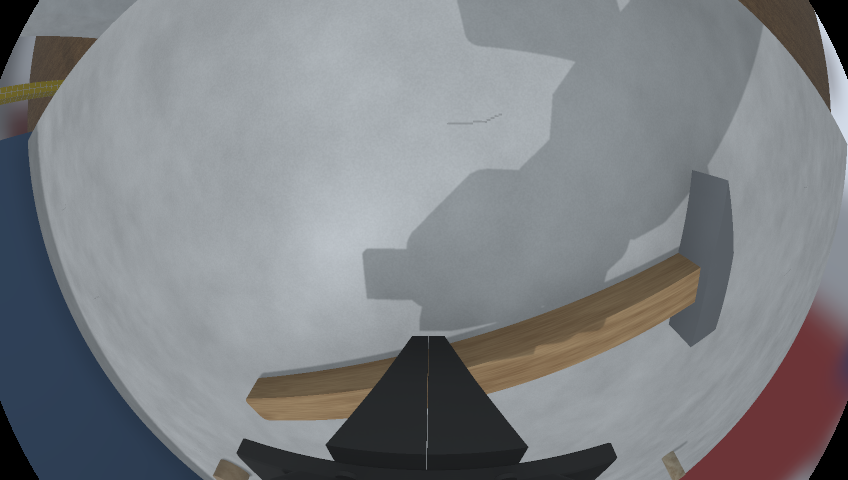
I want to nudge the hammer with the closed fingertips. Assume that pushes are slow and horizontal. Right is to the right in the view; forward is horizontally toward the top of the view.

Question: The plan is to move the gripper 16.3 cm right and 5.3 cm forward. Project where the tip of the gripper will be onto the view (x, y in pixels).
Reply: (731, 225)

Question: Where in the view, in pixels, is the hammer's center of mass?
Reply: (678, 290)

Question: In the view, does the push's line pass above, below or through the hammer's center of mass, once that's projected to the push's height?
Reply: Above it

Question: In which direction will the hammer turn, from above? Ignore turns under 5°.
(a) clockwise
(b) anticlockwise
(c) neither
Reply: a
